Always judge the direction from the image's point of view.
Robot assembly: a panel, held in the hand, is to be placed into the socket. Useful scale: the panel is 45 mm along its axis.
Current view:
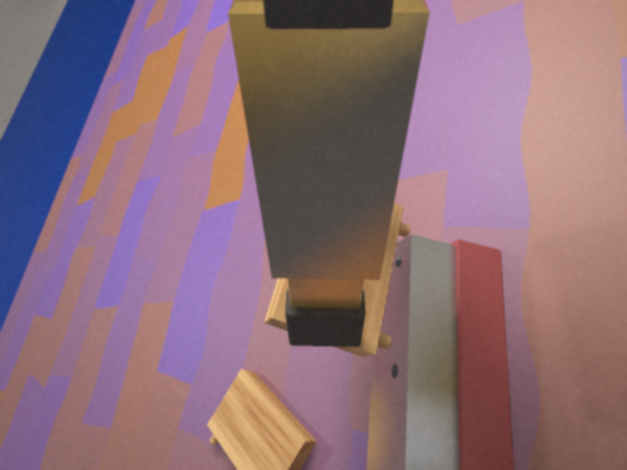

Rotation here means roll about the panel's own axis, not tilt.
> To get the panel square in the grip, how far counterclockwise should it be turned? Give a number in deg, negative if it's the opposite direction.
17.2
